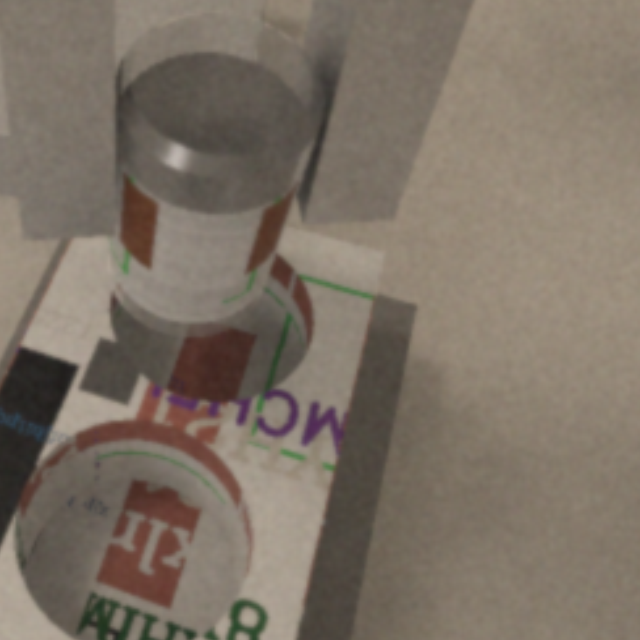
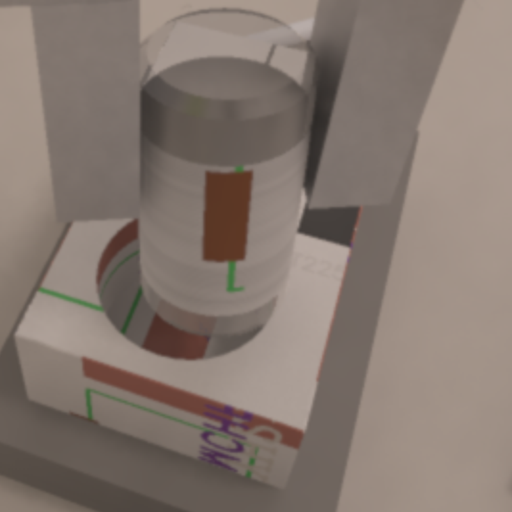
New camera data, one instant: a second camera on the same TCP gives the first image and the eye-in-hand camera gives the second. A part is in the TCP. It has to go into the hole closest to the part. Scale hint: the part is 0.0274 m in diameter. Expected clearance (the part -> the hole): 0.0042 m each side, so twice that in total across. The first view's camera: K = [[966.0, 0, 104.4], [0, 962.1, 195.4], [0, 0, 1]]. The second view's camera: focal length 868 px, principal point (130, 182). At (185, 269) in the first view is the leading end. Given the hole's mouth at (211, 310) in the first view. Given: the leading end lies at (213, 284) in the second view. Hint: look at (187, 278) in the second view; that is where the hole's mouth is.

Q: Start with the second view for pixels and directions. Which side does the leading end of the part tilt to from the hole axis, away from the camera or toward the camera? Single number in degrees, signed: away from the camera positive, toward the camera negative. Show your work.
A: If it were straight, the part would be seen about 33° from end-on
It's seen about 40° from end-on
Its top leans 40 - 33 = 7° away from the camera, so its leading end points toward the camera
Final answer: -7
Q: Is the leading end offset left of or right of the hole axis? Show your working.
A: Leading end at (213, 284), hole at (187, 278)
Gap along the axis ≈ 5.4 mm
Pushed straight in, it lands at (211, 299)
Its miss has a component of 26.8 px right
Scale that way ≈ 5.15 px/mm
Offset = 26.8 / 5.15 = 5.2 mm
Final answer: Right
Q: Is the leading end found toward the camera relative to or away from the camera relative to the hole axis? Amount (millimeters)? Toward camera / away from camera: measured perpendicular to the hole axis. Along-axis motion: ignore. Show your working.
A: The second view: leading end at (213, 284), hole at (187, 278)
The first view: leading end at (185, 269), hole at (211, 310)
Let g be the gap along the axis, d the offset away from the second view's camera, and s the offset to the right in the second view
s ≈ 5.2 mm
In the second view it looks -0.7 mm out along the axis: 0.55 g + 0.84 d - 0.02 s = -0.7
In the first view it looks 6.2 mm out along the axis: 0.54 g - 0.84 d - 0.05 s = 6.2
Solving: g = 5.4 mm, d = -4.2 mm
Final answer: Toward, 4.2 mm
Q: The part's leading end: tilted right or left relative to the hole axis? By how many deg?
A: Right, 2°
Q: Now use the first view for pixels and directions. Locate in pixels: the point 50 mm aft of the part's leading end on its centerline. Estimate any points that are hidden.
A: (218, 94)
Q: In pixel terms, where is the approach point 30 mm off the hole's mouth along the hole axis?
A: (226, 203)
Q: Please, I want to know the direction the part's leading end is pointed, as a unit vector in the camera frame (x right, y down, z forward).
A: [-0.02, 0.53, 0.85]
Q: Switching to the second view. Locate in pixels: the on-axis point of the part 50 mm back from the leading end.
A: (225, 66)
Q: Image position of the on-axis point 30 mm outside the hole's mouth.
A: (194, 181)
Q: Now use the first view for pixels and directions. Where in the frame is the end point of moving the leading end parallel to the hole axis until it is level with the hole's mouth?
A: (183, 287)
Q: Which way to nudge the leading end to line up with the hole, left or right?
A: Right
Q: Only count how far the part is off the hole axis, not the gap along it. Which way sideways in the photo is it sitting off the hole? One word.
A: left
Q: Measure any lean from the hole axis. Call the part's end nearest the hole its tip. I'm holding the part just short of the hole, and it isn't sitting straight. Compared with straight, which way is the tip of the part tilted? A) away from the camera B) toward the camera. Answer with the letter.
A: A
